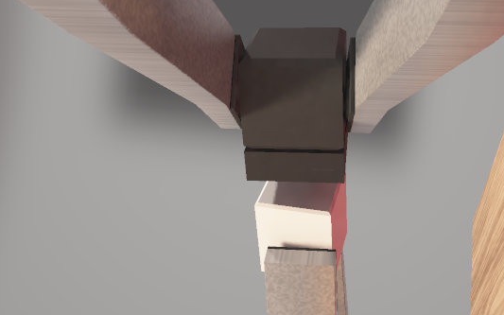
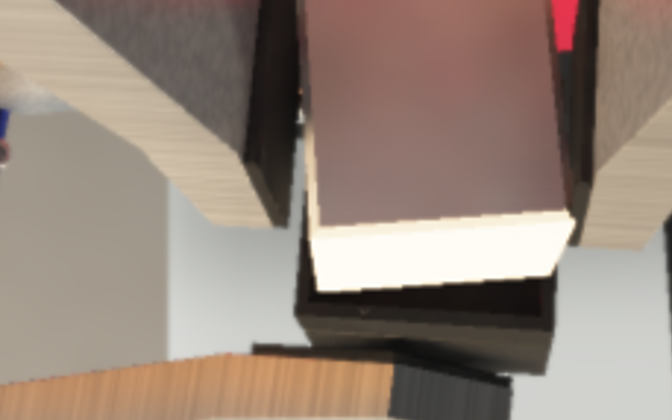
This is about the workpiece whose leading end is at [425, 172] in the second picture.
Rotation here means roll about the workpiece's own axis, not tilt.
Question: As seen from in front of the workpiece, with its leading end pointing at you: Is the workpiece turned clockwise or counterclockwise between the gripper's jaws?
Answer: clockwise

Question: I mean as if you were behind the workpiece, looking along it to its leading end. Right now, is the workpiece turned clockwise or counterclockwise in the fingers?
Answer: counterclockwise

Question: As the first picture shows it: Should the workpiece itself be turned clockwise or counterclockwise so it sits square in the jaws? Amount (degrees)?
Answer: counterclockwise, 8°
